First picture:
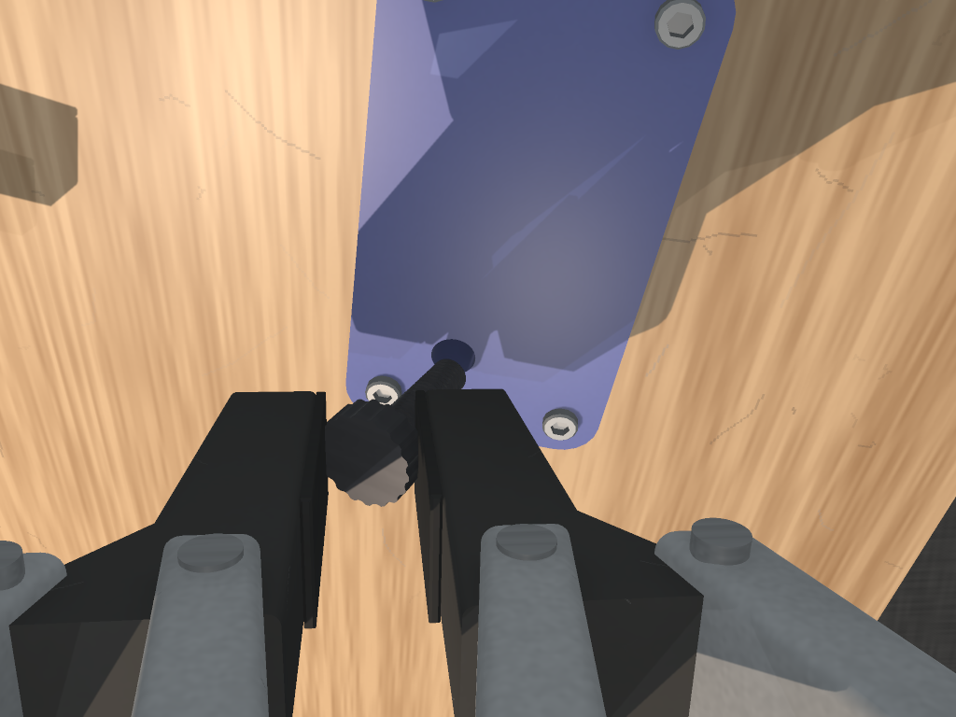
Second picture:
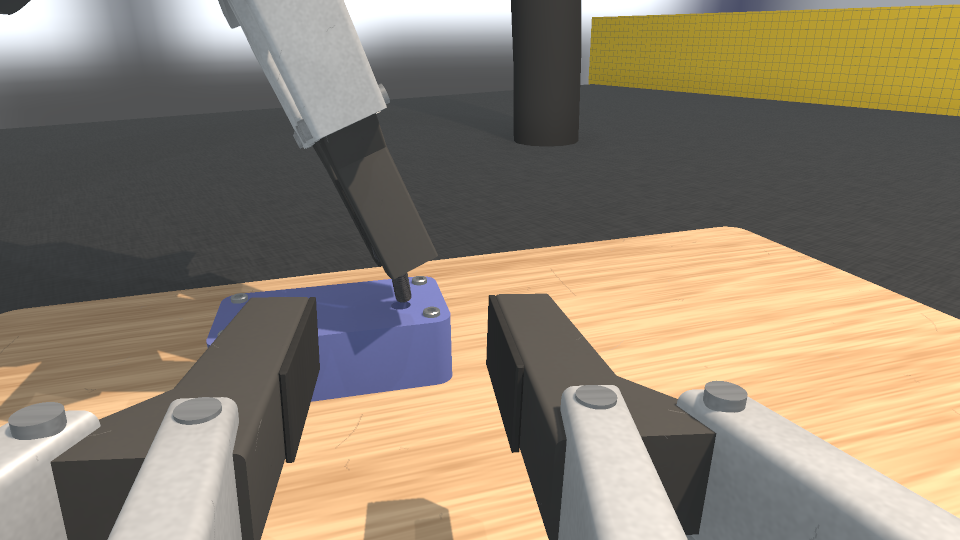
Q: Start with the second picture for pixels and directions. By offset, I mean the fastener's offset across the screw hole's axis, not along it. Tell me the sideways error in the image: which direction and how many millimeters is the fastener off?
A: Right, 1.0 mm
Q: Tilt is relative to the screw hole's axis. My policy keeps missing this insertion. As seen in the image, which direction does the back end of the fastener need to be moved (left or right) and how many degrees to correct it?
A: Right, 5 degrees
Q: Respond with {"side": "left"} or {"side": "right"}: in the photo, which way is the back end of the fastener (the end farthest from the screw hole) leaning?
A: {"side": "left"}
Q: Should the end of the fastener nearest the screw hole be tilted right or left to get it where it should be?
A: left
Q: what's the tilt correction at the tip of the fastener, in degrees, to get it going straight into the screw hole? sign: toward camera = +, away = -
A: +21°
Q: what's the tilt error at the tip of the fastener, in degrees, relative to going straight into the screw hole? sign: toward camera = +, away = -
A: -21°
